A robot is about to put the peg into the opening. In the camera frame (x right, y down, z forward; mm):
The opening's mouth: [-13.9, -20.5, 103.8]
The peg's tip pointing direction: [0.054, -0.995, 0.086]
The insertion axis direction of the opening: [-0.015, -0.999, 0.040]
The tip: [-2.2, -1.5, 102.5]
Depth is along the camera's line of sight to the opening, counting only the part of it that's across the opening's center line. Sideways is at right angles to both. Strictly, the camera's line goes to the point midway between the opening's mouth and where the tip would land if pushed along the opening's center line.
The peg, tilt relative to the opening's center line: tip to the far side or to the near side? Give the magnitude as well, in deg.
Far side, 2.3°
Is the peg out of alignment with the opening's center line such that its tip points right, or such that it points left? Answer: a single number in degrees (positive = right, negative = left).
4.1
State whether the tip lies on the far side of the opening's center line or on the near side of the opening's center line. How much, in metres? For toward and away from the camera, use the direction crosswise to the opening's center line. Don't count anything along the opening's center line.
Near side, 0.001 m
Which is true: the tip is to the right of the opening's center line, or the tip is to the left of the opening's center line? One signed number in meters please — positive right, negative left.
0.011
